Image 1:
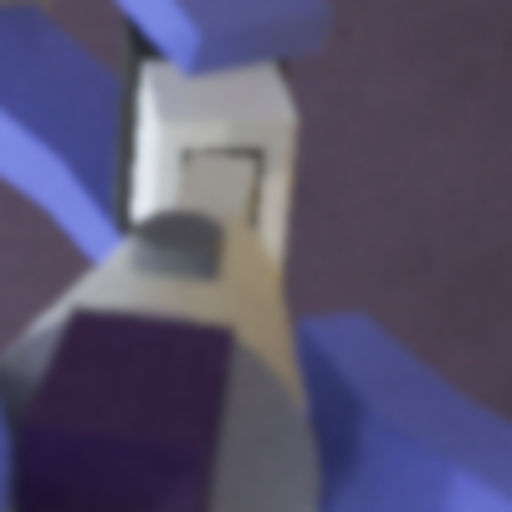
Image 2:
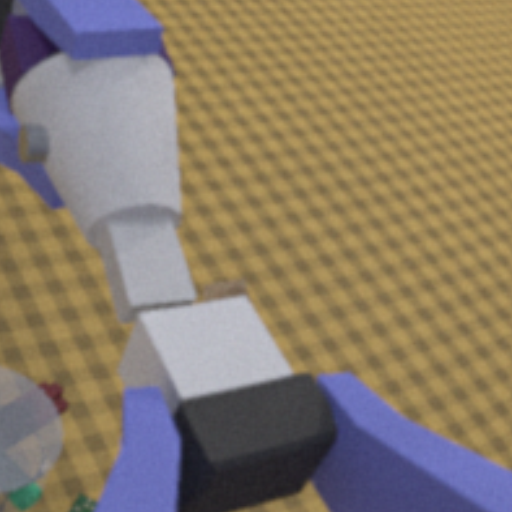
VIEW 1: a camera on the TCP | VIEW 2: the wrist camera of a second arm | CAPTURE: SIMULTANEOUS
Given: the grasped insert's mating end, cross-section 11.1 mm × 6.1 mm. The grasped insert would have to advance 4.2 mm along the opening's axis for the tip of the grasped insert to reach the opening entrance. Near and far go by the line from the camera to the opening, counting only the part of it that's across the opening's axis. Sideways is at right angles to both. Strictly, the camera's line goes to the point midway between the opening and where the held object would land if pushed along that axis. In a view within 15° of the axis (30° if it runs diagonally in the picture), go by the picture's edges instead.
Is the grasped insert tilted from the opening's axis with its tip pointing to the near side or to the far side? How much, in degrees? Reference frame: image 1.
near side, 1°

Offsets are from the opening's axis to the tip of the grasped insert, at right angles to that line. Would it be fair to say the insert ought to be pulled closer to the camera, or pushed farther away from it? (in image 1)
pushed

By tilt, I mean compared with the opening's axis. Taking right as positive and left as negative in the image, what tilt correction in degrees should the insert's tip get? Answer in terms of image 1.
-13°

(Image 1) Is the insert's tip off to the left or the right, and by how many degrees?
The right, 13°
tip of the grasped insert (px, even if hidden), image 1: (219, 205)
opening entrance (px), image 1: (218, 209)
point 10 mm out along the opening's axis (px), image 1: (229, 254)
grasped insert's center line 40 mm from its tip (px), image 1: (145, 450)
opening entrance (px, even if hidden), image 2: (180, 332)
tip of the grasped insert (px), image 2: (158, 312)
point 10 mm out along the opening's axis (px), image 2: (155, 285)
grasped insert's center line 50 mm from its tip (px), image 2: (87, 74)
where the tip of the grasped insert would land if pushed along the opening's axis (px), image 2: (168, 332)
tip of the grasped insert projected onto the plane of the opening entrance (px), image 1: (215, 188)
